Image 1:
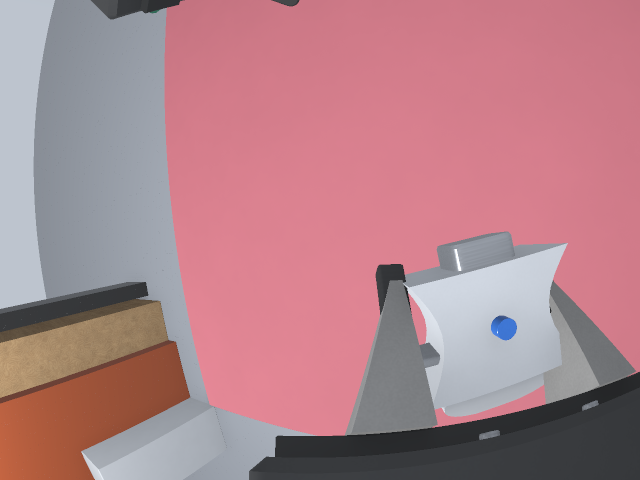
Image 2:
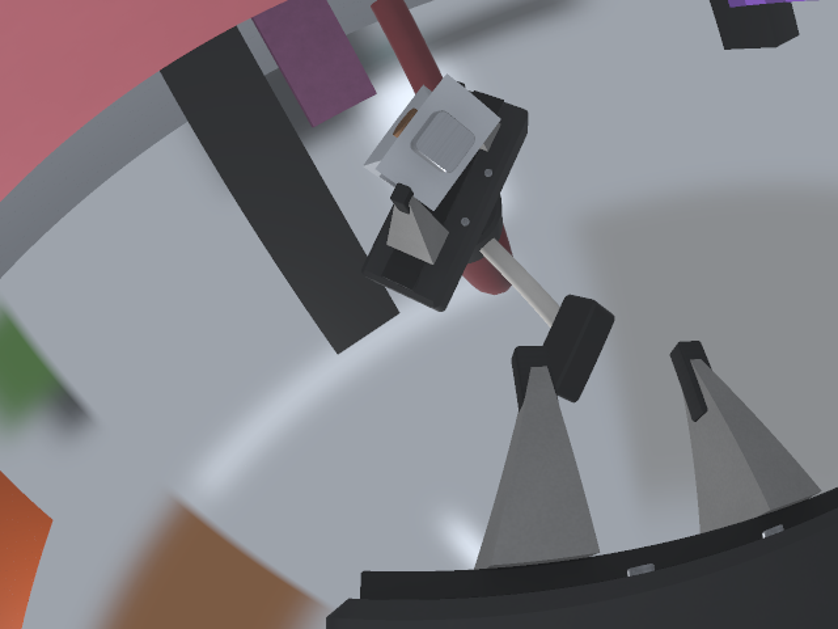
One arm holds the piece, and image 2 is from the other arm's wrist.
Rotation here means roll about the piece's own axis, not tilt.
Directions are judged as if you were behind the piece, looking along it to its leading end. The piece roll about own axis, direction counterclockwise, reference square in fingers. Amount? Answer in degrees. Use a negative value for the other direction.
+6
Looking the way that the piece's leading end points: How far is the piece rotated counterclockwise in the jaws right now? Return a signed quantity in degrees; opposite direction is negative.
+6
